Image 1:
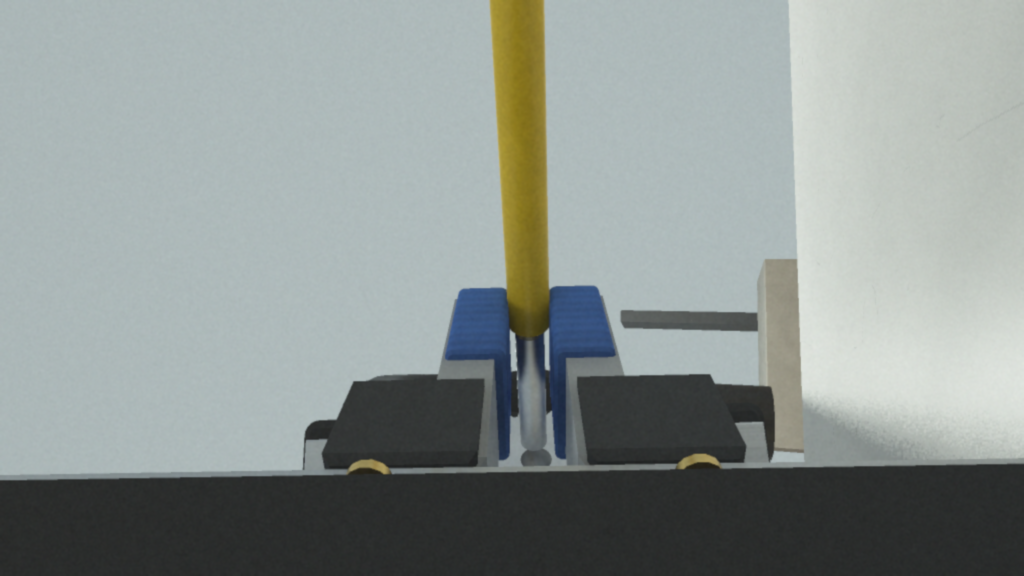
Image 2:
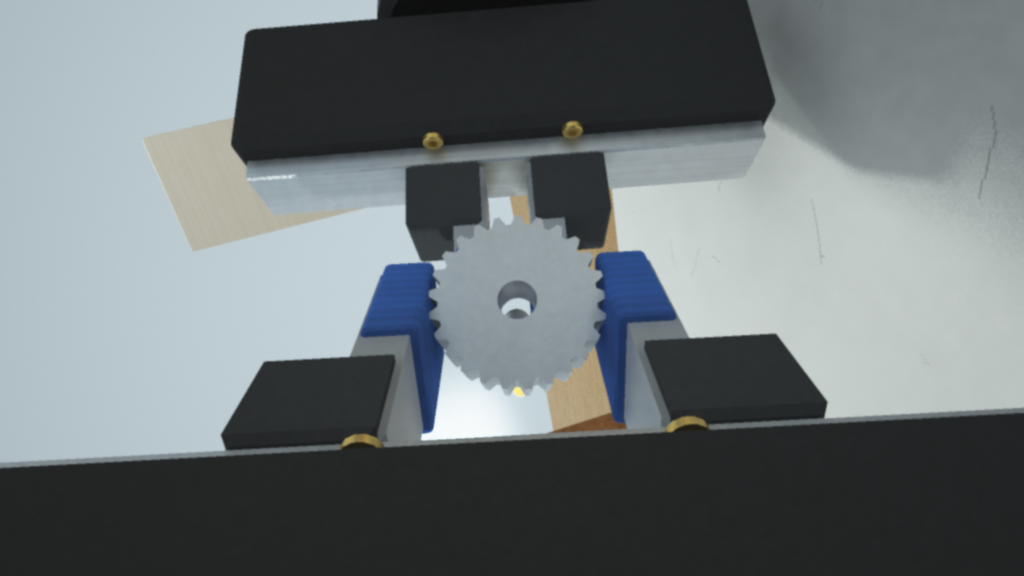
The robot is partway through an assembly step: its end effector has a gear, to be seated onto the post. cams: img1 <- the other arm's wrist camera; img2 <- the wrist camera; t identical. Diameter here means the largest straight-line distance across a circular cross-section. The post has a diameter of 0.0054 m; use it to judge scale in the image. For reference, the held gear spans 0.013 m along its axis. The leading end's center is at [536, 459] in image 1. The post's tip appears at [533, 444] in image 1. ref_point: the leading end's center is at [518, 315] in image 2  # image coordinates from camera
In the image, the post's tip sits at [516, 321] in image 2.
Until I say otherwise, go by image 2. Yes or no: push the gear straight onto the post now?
Yes. It's lined up and straight, so slide it straight on.
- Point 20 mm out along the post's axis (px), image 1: [536, 508]
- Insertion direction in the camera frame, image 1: [-0.05, -0.84, -0.54]
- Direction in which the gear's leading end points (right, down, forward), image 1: [-0.04, -0.84, -0.54]
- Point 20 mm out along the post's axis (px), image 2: [514, 296]
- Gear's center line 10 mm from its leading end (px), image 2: [517, 303]
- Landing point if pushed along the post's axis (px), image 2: [518, 319]
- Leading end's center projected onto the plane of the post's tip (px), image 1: [535, 445]
